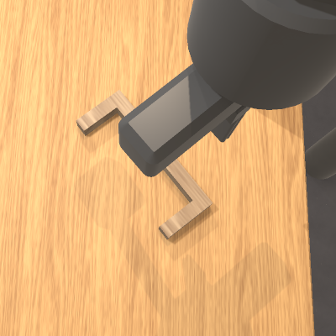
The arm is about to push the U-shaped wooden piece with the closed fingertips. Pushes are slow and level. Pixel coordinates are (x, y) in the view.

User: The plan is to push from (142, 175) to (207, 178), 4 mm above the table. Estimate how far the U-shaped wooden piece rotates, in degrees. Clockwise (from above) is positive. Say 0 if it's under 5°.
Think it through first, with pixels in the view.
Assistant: In the view, it goes mostly right.
The center of mass is at (151, 156).
The push's line passes below the center of mass.
Pushing right, below the center of mass, turns it counterclockwise.
Answer: -16
